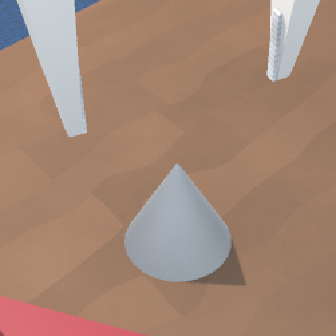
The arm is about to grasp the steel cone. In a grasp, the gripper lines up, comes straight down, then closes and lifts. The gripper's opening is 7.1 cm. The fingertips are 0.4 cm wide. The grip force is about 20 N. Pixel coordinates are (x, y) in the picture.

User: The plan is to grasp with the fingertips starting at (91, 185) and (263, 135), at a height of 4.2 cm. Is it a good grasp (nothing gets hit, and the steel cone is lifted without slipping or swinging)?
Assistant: No.
